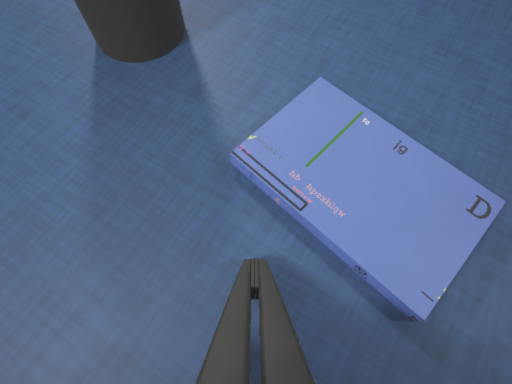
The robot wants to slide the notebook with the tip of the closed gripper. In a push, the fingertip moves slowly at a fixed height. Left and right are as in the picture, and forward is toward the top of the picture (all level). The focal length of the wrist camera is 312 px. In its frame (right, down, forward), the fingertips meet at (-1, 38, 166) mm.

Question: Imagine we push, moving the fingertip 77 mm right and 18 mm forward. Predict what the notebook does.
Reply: It slides, and turns counterclockwise by about 25° (seen from above).
